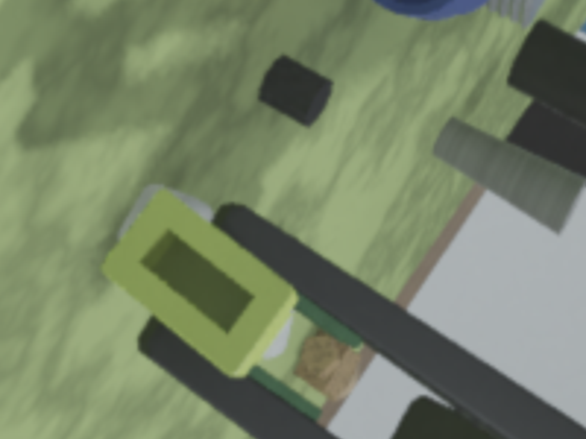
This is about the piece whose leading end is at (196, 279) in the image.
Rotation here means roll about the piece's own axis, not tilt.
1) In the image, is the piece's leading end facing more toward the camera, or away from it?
Toward

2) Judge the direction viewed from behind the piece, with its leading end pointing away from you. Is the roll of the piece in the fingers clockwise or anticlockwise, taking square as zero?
Anticlockwise
